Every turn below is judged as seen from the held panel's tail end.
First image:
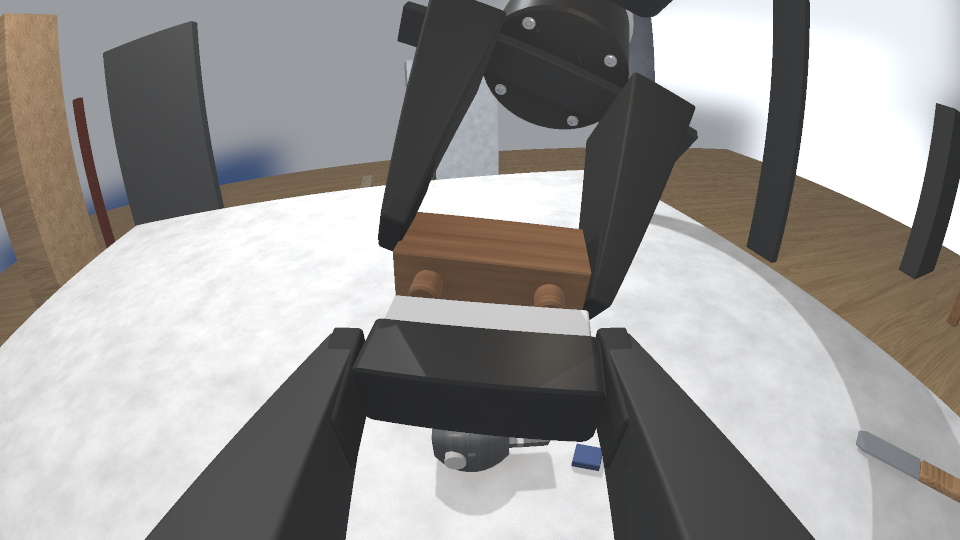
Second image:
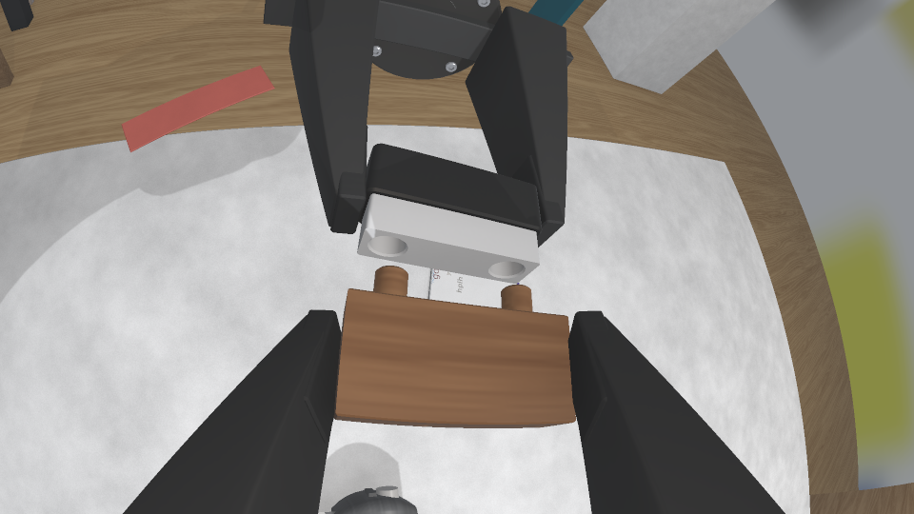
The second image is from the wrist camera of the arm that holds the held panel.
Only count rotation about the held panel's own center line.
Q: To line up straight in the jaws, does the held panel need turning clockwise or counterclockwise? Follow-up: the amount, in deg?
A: 18° counterclockwise
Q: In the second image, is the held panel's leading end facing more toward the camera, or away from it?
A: Away
